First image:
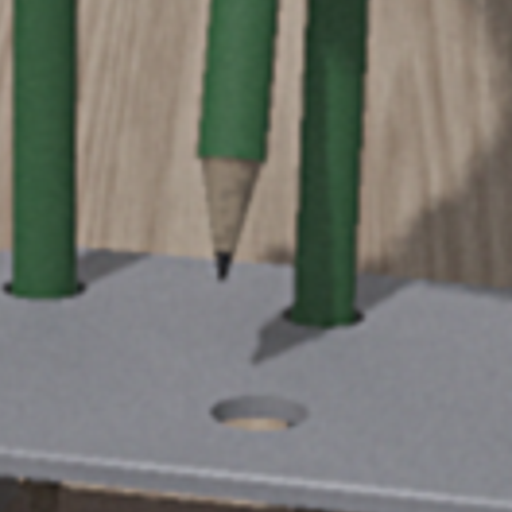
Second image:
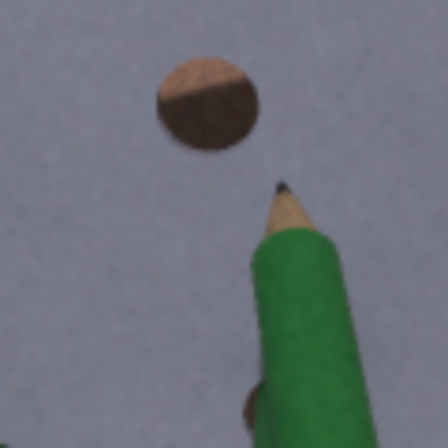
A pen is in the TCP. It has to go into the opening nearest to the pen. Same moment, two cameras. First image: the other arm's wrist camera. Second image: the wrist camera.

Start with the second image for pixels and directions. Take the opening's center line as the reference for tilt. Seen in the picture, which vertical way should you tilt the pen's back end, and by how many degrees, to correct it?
Up, 18.3°

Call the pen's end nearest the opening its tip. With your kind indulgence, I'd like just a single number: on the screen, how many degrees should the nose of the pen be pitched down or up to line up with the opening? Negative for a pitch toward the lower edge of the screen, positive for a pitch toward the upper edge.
-18.3°

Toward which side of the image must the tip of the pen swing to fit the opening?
Right

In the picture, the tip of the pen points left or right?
left

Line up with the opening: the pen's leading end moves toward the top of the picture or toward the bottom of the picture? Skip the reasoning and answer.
Up

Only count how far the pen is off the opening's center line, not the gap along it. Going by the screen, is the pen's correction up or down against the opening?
The correction is up on the screen.

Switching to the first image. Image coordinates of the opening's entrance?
[259, 412]

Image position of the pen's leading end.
[221, 281]

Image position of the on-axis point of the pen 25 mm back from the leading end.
[240, 51]

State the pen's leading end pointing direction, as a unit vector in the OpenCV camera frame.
[-0.07, 1.00, -0.06]

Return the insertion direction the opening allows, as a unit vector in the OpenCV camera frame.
[-0.07, 0.96, 0.28]

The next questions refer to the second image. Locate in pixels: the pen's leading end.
[281, 184]

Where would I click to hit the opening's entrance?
[207, 107]

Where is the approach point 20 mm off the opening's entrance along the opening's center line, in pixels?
[192, 148]

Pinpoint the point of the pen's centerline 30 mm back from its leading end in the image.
[316, 389]

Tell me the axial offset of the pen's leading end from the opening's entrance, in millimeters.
12 mm

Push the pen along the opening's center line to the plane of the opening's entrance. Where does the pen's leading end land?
[283, 157]

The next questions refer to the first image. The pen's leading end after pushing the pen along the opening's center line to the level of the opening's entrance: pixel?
[218, 385]

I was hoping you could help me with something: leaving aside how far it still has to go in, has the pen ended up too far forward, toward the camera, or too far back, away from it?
back

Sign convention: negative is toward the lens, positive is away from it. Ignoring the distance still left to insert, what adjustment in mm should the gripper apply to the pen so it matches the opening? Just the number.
-8
